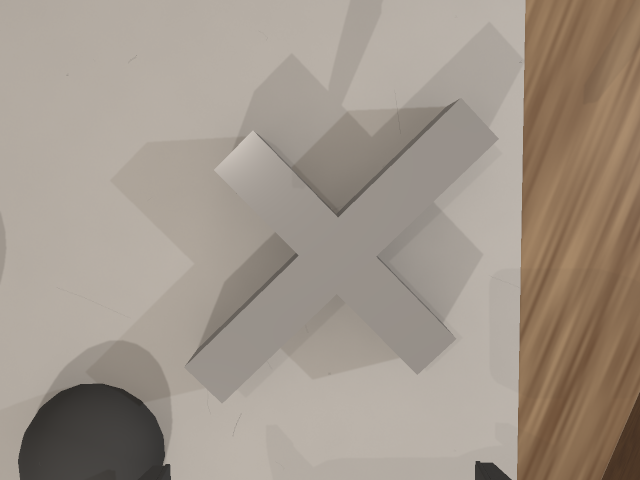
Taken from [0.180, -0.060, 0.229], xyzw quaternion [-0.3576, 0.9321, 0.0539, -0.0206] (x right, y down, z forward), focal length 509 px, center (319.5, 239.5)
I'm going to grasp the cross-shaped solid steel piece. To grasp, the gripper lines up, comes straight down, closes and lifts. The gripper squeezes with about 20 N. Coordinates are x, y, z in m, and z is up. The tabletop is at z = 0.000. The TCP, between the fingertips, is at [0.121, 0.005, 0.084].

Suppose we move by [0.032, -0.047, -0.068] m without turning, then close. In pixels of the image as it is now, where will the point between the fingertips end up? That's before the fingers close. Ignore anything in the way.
[339, 255]

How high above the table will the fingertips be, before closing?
0.016 m

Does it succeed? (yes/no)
yes

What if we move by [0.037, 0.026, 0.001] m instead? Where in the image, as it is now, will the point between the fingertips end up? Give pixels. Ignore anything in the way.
[174, 456]

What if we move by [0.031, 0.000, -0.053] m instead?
[264, 349]

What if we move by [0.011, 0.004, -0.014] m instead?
[288, 435]

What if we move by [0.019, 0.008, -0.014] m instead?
[264, 429]

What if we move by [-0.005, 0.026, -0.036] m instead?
[286, 473]
